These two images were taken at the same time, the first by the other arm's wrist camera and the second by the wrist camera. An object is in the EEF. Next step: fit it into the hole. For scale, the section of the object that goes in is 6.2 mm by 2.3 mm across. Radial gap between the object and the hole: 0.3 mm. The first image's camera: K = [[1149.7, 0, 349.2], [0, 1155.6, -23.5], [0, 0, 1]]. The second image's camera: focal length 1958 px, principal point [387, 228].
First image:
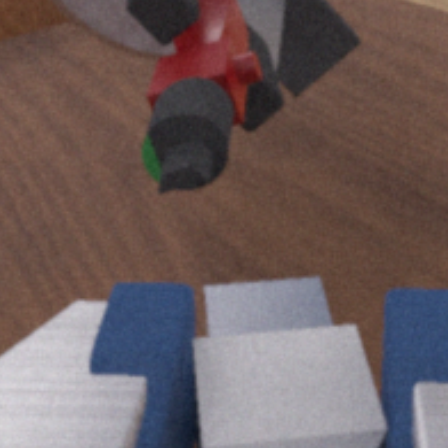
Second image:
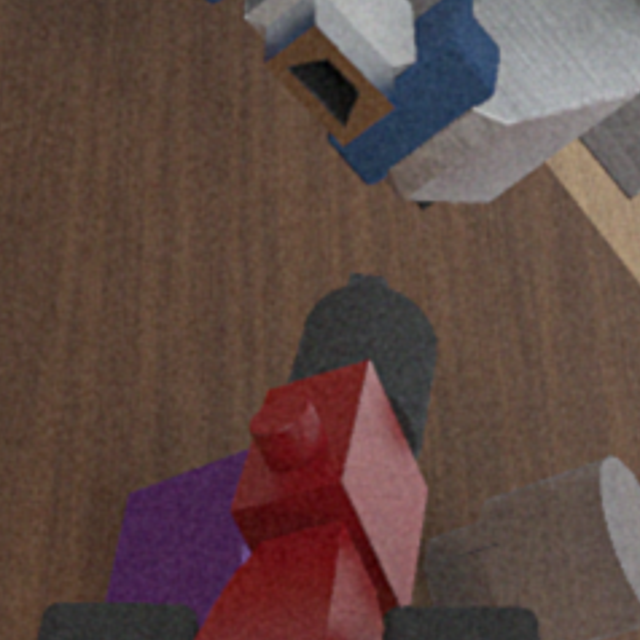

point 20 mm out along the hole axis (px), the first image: [242, 201]
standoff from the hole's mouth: 27 mm
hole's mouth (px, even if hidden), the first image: [262, 309]
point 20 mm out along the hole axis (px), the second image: [328, 199]
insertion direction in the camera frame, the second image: [-0.02, -0.51, 0.86]
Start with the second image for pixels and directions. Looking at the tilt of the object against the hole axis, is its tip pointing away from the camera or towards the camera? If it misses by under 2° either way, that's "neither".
away
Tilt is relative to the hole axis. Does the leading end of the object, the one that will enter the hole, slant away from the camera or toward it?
away
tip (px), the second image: [379, 300]
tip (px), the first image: [179, 178]
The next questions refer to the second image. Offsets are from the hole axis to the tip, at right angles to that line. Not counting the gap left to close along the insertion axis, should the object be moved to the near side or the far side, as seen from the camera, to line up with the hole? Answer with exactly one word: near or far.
near
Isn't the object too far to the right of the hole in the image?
Yes
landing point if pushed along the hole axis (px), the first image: [191, 319]
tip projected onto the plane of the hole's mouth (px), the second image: [374, 138]
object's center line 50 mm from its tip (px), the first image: [211, 34]
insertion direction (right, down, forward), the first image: [0.18, 0.32, -0.93]
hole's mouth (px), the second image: [329, 86]
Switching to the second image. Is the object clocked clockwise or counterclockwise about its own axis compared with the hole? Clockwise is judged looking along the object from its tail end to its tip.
clockwise
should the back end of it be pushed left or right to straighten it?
right
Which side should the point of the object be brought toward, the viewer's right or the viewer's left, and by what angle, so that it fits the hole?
The viewer's left, 7.1°
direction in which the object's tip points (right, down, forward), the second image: [0.10, -0.44, 0.89]
